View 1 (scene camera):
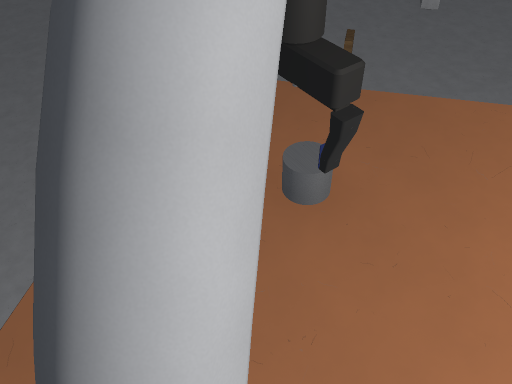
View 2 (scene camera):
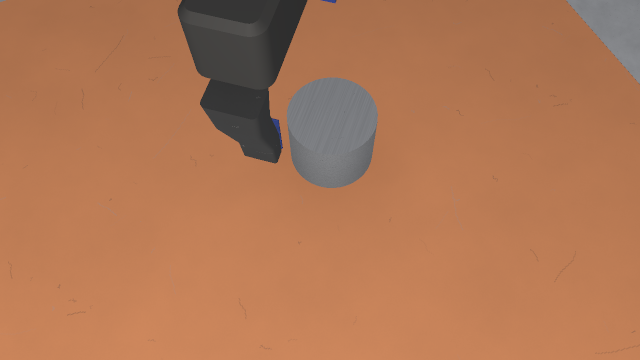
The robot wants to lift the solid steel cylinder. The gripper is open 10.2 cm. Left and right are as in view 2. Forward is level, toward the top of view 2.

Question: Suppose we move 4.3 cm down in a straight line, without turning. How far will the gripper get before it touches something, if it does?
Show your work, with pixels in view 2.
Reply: Path of the gripper's tip: (295, 67) to (298, 109)
Height above the table: 7.9 cm to 3.7 cm
Nothing is in the way.
Answer: All the way
